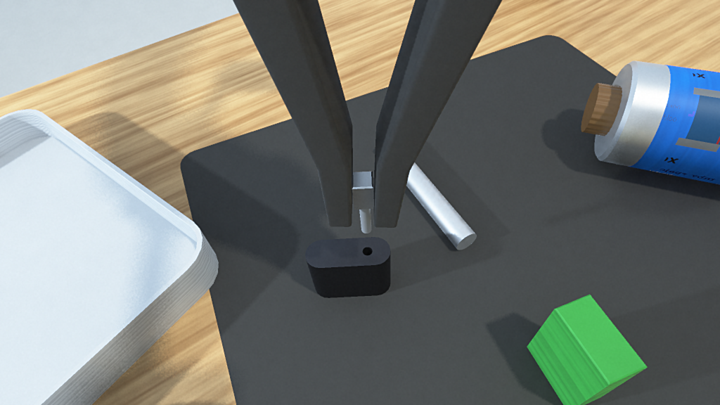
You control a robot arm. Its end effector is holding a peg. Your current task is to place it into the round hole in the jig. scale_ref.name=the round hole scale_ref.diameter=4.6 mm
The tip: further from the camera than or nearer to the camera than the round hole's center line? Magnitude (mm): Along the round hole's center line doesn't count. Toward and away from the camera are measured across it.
further, 0.7 mm
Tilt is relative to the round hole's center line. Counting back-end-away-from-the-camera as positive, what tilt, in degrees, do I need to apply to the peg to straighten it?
5 degrees
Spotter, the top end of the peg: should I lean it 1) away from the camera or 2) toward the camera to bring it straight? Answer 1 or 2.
1
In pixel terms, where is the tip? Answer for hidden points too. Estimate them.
(366, 229)
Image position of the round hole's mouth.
(367, 251)
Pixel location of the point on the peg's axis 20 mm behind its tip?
(364, 204)
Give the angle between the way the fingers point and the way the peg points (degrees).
6°
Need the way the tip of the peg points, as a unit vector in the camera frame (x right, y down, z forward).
[0.05, 0.55, 0.83]
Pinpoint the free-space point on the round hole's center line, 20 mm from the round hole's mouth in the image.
(365, 226)
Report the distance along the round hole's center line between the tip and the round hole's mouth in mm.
16.5 mm
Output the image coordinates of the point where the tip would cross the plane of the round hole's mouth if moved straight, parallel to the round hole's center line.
(368, 249)
